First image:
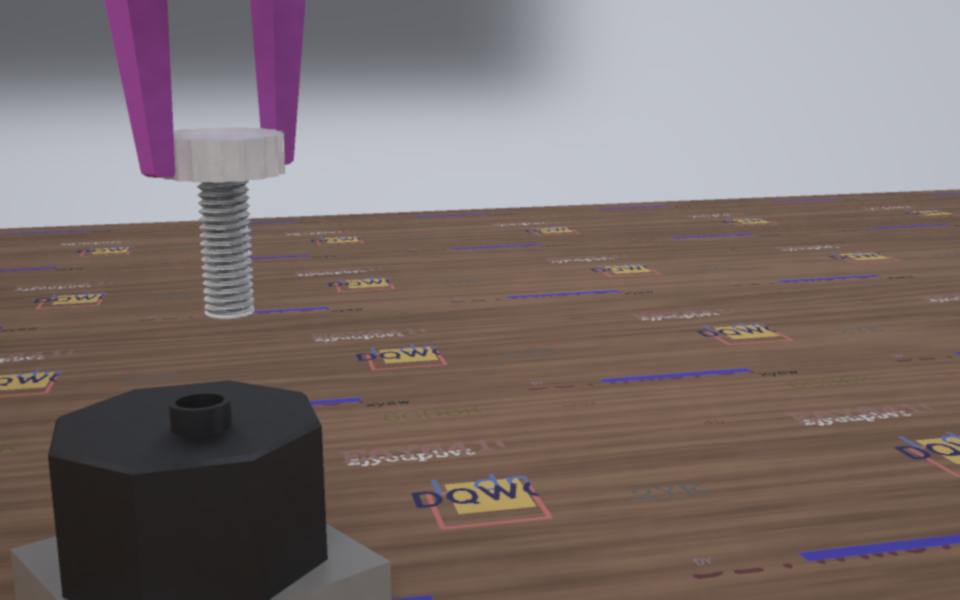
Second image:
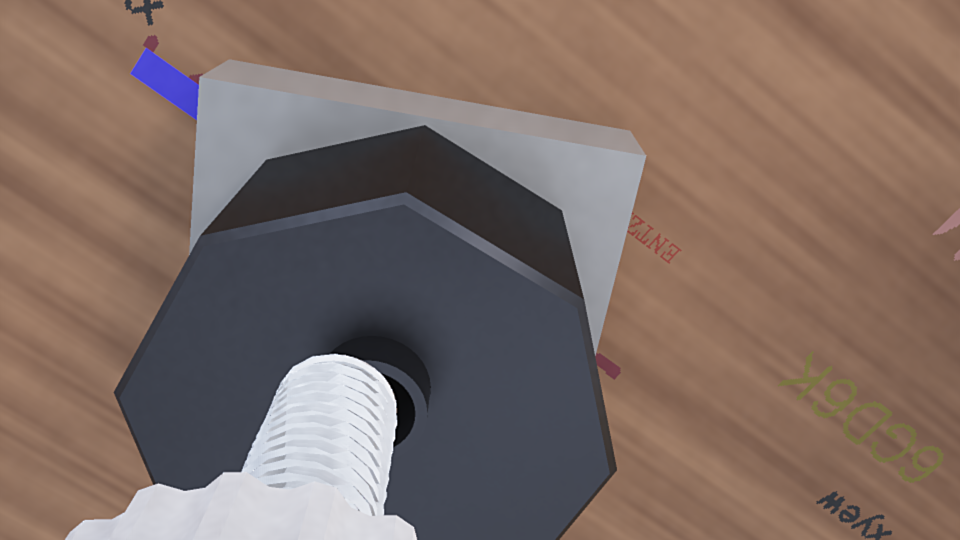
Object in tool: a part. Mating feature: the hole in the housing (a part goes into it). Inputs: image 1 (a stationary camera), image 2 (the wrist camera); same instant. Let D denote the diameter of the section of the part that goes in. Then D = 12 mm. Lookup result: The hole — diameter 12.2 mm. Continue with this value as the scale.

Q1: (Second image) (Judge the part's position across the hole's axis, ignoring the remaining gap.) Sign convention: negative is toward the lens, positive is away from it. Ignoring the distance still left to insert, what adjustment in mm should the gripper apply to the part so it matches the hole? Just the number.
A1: 15.6

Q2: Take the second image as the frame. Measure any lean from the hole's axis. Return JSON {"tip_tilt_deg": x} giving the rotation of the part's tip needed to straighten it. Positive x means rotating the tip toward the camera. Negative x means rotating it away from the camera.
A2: {"tip_tilt_deg": 2}

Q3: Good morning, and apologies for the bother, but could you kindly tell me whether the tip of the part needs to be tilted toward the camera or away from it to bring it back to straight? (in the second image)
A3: Toward

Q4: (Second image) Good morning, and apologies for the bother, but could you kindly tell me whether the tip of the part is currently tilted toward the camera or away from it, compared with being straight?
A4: Away
